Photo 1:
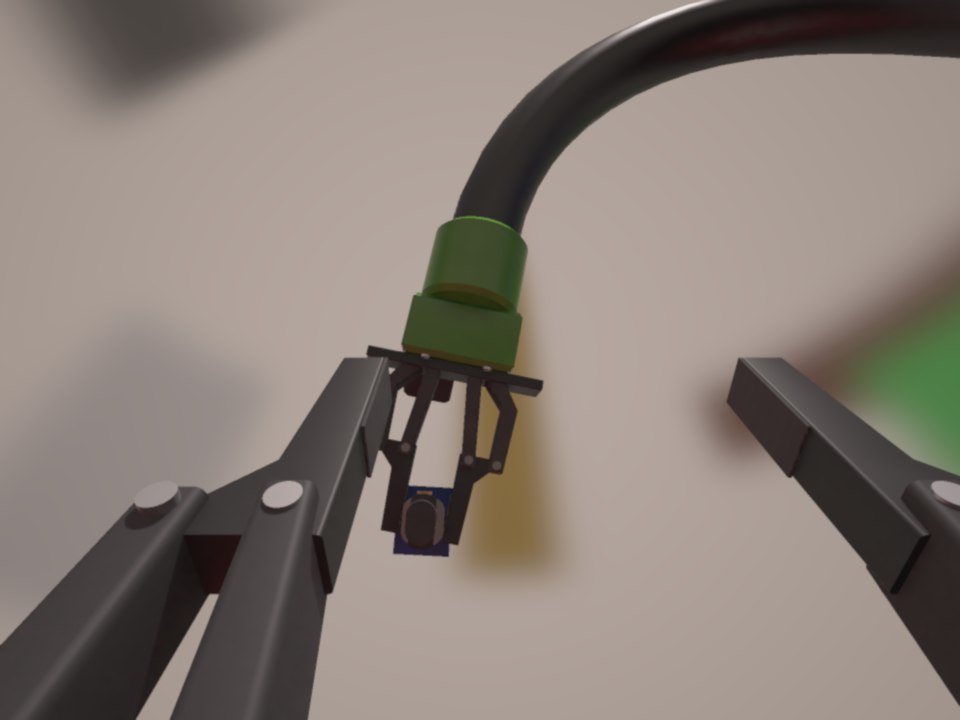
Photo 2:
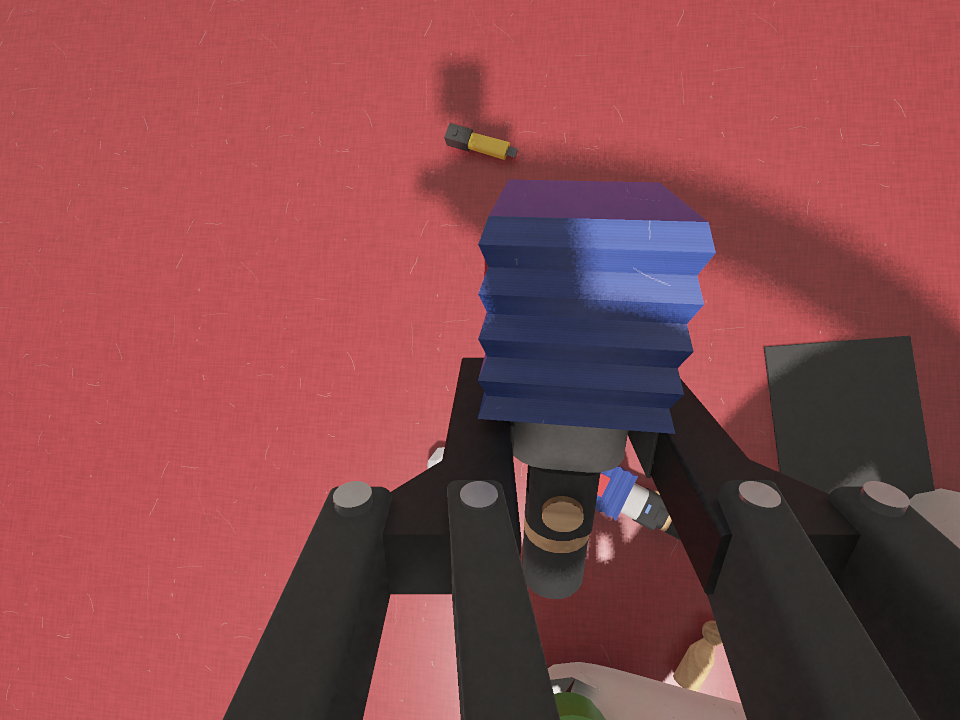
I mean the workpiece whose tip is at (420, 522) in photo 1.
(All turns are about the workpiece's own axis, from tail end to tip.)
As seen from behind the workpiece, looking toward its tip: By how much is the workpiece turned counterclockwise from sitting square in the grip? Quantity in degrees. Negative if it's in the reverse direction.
-8

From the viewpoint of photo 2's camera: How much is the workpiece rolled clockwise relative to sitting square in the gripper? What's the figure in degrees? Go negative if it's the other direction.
8

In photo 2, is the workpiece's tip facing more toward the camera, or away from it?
away
